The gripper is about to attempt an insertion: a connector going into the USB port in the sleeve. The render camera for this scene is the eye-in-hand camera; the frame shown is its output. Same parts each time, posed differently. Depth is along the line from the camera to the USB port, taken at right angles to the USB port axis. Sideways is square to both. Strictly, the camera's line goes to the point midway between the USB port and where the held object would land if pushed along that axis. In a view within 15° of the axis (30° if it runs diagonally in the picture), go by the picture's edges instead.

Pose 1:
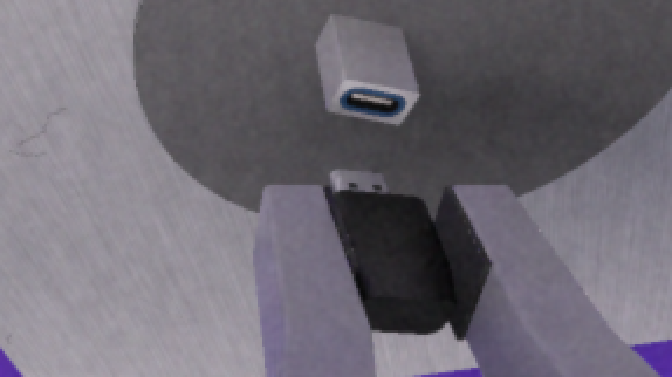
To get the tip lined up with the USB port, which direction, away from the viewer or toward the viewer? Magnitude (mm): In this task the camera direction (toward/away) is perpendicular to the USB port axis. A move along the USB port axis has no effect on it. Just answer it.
away, 5.8 mm
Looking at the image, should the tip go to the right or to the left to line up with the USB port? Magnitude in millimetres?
right, 4.5 mm
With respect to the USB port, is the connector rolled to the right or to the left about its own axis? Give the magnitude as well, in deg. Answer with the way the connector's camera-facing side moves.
left, 2.2 degrees
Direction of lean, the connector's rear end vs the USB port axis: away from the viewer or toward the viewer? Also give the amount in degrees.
toward, 0.3 degrees
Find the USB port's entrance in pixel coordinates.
[372, 102]

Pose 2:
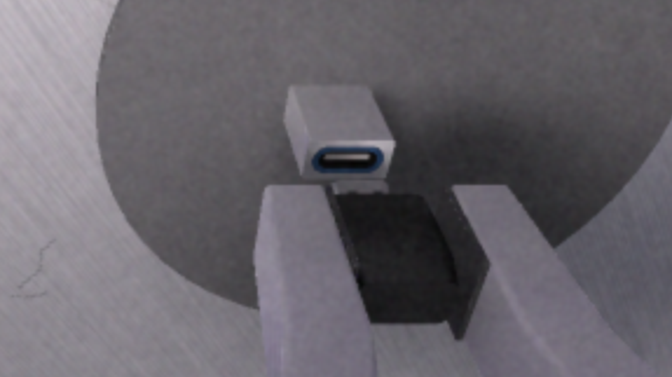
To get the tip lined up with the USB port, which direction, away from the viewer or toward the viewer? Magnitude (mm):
0.0 mm
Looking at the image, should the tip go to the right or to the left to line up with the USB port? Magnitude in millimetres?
0.0 mm
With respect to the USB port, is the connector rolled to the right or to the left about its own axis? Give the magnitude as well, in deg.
0.0 degrees
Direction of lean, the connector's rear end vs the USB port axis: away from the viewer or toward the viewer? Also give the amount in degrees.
0.0 degrees
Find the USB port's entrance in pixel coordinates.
[347, 159]

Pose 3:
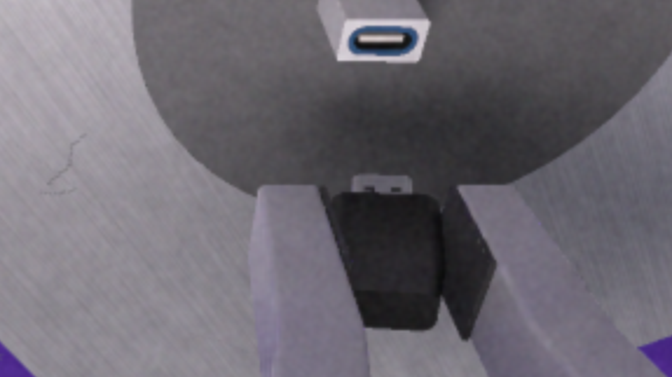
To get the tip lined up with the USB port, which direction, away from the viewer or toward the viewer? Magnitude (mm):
toward, 7.7 mm
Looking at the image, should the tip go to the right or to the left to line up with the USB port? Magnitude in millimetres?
right, 7.9 mm
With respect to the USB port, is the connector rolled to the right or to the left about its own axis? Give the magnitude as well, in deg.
left, 8.4 degrees
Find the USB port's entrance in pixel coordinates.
[382, 41]

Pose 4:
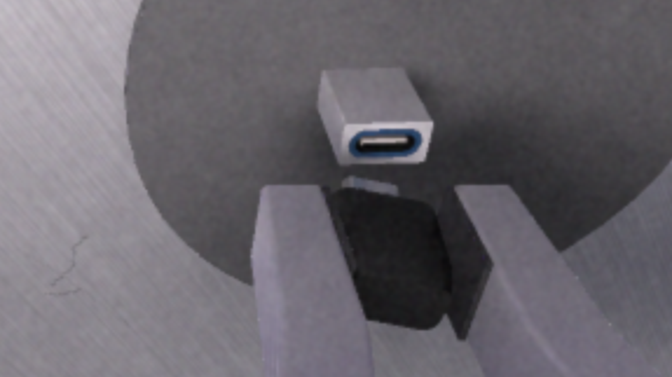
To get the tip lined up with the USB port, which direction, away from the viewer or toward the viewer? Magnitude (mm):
toward, 1.4 mm
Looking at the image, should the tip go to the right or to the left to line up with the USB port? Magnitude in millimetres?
right, 4.4 mm
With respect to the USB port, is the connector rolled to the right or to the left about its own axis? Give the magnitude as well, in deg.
right, 11.5 degrees
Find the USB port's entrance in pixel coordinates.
[385, 143]
